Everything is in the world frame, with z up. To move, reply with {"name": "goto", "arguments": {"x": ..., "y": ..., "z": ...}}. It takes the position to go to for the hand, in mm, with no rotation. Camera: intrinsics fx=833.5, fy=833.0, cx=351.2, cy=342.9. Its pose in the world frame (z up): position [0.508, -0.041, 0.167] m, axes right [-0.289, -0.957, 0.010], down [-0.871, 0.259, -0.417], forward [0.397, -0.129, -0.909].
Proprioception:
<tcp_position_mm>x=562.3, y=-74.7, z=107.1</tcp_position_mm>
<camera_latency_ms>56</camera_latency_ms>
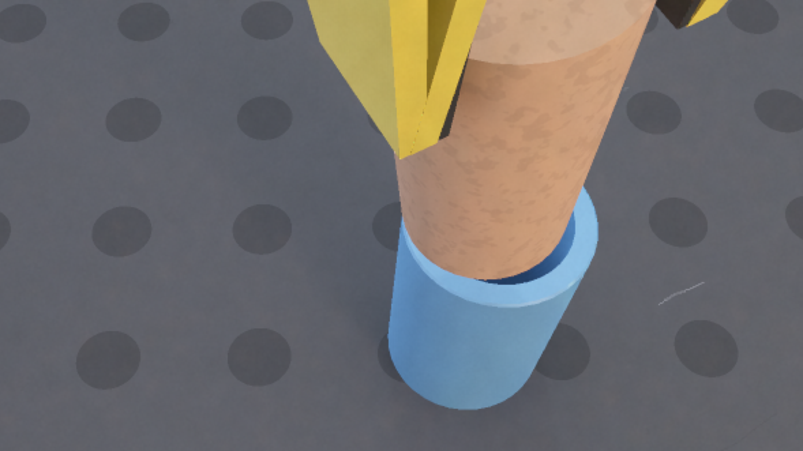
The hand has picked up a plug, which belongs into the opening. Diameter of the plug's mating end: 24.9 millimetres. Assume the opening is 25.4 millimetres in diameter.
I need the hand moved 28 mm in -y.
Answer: {"name": "goto", "arguments": {"x": 562.3, "y": -102.7, "z": 107.1}}
